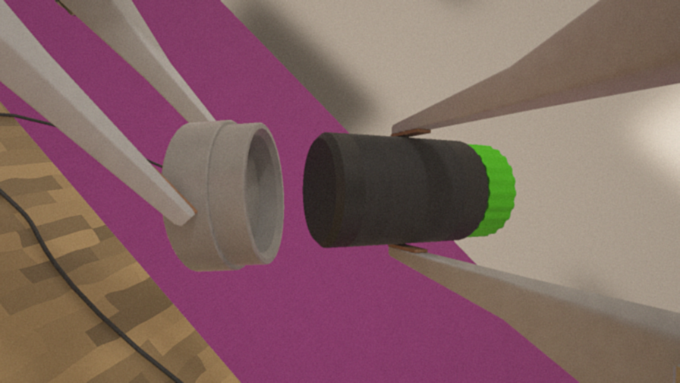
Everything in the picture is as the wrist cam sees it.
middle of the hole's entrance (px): (267, 193)
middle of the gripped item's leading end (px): (317, 190)
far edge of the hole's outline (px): (281, 192)
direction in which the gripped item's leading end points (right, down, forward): [-0.93, 0.00, -0.38]
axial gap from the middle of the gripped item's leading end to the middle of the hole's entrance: 17.9 mm
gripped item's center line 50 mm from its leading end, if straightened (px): (470, 182)
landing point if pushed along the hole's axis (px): (264, 192)
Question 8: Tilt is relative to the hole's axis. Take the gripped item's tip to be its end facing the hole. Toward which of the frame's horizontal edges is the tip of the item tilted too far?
Toward the top edge
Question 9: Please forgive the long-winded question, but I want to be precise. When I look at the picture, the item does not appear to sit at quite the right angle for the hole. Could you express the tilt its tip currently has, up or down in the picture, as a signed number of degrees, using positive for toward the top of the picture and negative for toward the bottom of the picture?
+3°
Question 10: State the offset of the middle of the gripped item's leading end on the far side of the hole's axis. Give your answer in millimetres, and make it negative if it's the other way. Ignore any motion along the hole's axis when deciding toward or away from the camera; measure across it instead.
-3.4
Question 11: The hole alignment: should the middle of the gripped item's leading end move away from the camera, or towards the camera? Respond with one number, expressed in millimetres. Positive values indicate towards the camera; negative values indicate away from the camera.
-3.4
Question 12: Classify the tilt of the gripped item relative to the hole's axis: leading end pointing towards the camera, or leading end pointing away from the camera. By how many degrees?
towards, 27 degrees
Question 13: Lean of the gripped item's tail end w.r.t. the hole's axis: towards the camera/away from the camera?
away
